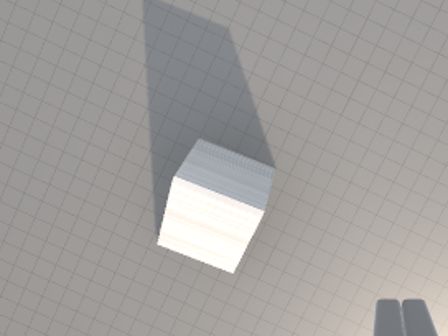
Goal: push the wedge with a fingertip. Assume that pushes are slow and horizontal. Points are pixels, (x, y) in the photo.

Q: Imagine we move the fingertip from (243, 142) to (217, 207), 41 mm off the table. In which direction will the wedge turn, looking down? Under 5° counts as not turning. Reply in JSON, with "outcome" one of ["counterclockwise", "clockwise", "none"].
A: {"outcome": "none"}
